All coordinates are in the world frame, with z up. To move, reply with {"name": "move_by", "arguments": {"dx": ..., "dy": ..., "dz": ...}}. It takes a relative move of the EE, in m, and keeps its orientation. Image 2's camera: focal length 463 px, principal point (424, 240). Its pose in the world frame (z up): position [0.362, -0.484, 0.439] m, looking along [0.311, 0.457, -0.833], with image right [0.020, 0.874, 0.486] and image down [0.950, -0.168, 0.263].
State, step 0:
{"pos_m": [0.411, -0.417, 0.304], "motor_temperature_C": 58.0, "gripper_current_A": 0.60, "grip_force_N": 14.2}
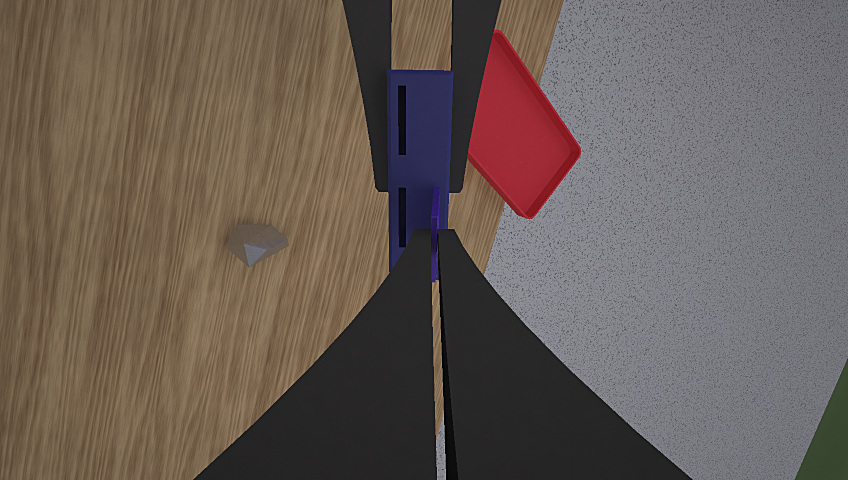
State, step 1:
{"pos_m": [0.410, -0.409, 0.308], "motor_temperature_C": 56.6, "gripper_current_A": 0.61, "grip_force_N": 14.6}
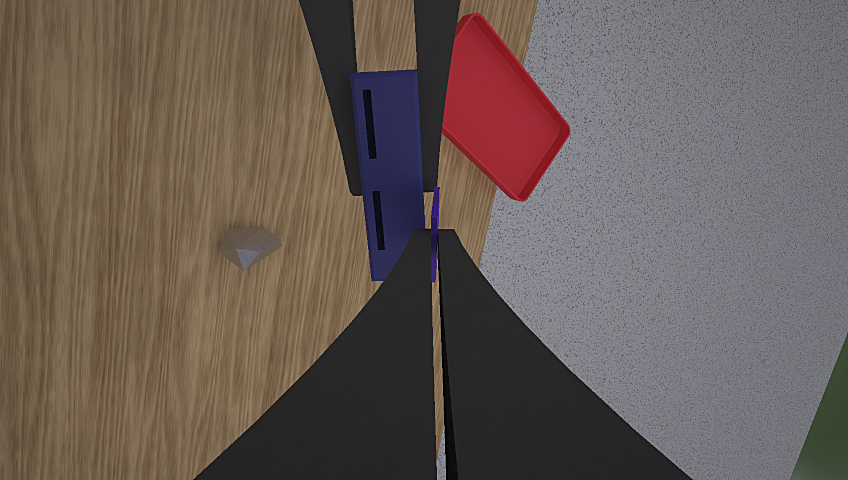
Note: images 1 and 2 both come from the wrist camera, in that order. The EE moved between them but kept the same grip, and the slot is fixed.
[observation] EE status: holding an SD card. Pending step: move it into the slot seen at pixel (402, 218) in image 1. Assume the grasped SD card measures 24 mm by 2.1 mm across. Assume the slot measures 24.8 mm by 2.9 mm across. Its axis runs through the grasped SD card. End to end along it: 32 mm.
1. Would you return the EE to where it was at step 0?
{"name": "move_by", "arguments": {"dx": 0.001, "dy": -0.008, "dz": -0.004}}

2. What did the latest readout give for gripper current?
0.61 A
